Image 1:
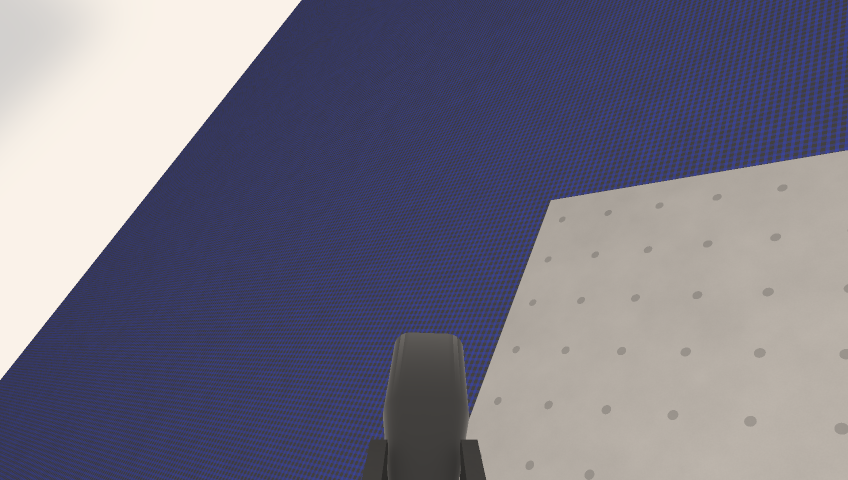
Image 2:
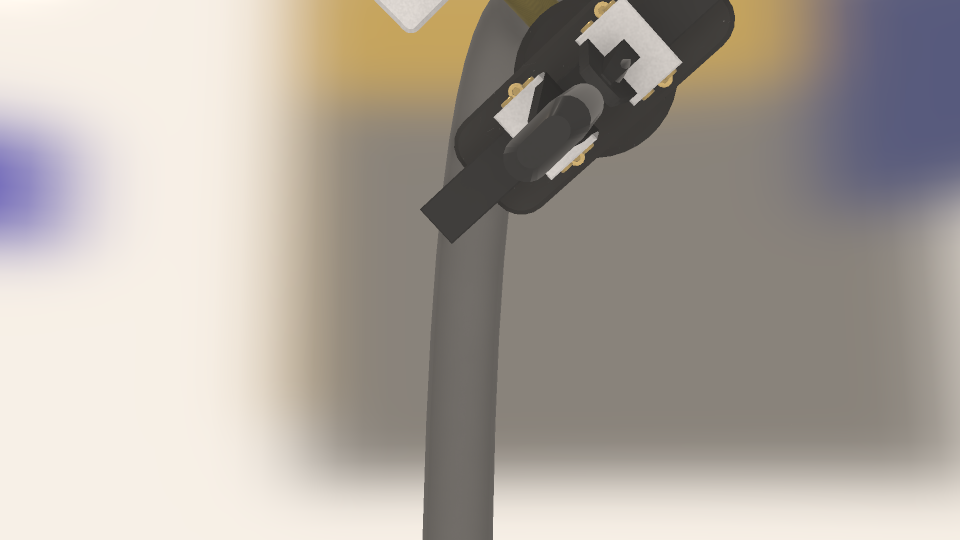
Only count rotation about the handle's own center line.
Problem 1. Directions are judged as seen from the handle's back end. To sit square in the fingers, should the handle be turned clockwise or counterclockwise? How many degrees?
2° counterclockwise

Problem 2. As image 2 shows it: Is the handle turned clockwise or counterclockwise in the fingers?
Counterclockwise

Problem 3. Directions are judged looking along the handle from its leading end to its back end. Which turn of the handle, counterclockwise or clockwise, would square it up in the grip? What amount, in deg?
2° clockwise
